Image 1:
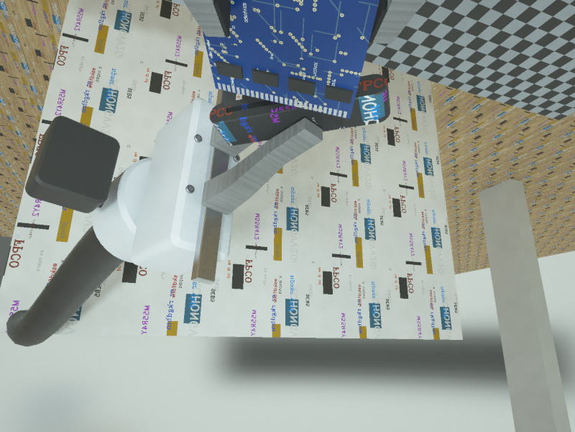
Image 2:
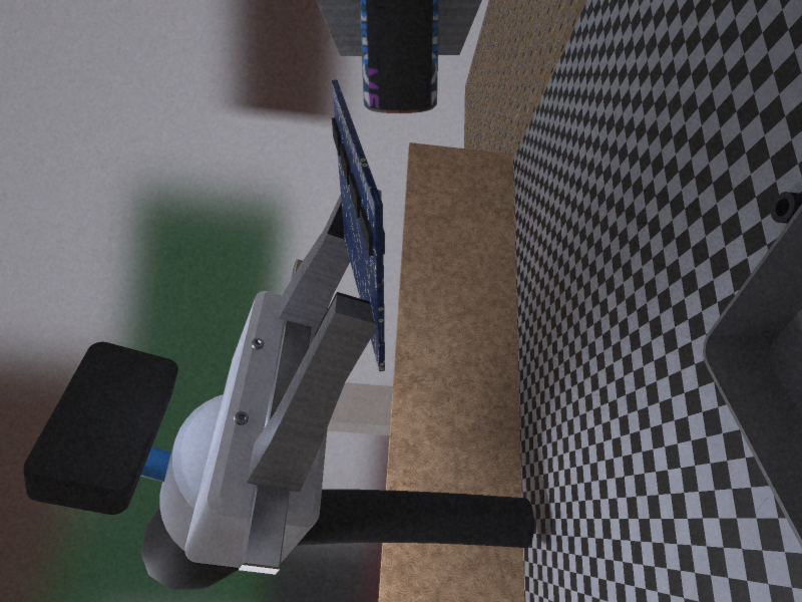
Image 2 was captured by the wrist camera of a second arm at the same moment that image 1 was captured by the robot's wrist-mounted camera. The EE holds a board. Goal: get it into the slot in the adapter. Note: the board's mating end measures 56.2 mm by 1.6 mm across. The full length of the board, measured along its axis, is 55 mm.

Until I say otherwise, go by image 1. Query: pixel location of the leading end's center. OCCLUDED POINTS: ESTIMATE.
[282, 102]
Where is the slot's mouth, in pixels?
[285, 99]
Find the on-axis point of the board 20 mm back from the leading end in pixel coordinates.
[281, 64]
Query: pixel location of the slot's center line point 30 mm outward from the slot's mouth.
[261, 45]
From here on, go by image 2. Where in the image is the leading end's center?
[353, 132]
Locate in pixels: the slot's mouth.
[402, 82]
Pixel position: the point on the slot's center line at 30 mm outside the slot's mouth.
[403, 214]
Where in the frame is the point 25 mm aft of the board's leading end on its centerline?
[358, 219]
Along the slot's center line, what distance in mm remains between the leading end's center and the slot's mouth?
11 mm
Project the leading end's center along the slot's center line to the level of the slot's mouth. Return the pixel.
[350, 81]
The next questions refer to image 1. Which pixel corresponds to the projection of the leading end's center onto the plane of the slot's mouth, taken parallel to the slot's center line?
[289, 119]
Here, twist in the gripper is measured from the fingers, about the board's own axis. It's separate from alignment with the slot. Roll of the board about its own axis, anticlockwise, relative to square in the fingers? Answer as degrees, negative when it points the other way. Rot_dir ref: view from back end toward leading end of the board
-12.9
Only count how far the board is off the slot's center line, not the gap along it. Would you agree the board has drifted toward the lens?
Yes
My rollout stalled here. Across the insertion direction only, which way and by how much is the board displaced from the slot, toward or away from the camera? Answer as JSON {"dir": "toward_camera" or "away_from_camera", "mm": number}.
{"dir": "toward_camera", "mm": 12}
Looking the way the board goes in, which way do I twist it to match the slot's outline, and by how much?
Counterclockwise, 13.6°
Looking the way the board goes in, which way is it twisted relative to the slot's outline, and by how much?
Clockwise, 13.6°
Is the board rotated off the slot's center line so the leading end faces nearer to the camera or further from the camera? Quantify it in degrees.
7.5° further
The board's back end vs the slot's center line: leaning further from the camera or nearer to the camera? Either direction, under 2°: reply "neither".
Nearer
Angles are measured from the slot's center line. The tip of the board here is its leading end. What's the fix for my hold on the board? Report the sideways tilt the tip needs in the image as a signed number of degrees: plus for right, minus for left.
15.8°
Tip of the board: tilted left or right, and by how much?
Left by 15.8°
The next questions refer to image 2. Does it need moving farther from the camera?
No.
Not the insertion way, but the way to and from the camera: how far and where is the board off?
3 mm too far from the camera
